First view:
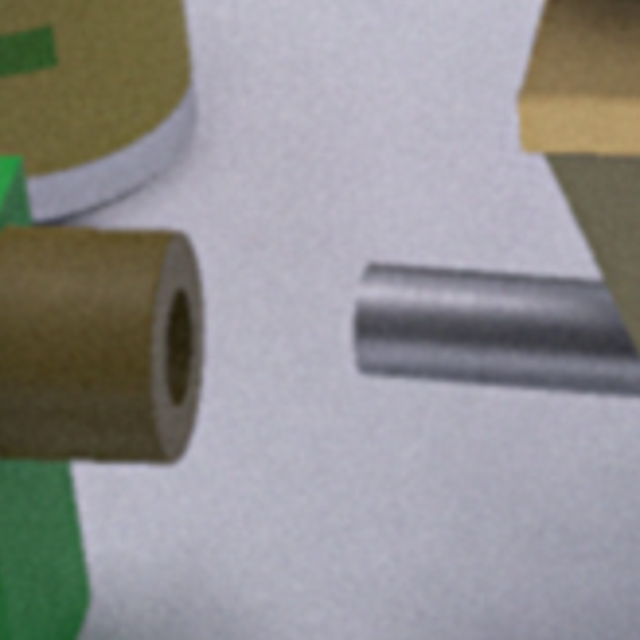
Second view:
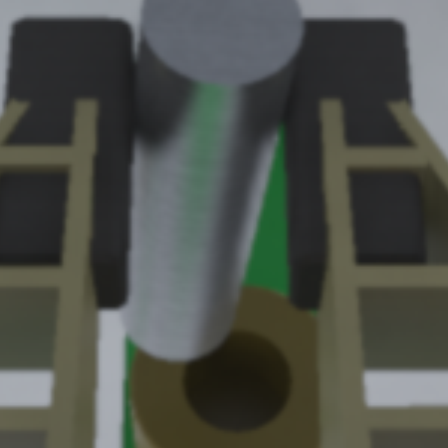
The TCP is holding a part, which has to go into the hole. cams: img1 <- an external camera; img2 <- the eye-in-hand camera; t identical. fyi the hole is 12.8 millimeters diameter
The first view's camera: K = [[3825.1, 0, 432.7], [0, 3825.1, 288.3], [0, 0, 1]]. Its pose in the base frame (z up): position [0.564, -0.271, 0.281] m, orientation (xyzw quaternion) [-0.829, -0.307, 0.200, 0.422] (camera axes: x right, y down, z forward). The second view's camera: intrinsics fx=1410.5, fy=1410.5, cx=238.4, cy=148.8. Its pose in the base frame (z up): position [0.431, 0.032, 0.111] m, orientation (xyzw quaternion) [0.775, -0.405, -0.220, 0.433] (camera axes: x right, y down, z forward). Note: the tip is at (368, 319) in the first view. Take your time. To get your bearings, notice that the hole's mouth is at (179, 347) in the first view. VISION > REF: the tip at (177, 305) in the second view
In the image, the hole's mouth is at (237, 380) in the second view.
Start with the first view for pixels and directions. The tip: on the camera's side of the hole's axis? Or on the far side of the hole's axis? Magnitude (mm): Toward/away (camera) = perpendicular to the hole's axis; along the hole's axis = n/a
far side, 5.6 mm
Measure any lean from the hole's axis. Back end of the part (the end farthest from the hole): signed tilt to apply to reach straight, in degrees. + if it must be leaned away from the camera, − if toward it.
4°
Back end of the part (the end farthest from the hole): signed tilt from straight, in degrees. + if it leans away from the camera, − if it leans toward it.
-4°
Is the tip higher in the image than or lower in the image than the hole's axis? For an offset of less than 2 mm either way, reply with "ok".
higher
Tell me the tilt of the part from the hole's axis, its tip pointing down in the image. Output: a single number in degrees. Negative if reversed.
-3
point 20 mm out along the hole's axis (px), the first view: (363, 353)
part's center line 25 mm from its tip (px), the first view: (596, 337)
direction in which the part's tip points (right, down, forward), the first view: [-0.97, -0.07, 0.24]
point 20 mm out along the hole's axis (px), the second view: (240, 305)
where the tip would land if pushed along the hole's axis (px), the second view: (180, 377)
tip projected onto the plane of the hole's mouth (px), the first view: (192, 314)
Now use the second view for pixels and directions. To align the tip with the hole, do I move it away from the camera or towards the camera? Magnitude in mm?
towards, 0.3 mm
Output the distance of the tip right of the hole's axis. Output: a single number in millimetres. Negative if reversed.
-6.7
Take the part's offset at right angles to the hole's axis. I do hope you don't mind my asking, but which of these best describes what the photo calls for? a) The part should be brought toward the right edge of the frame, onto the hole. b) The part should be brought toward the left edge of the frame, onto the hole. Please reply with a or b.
a
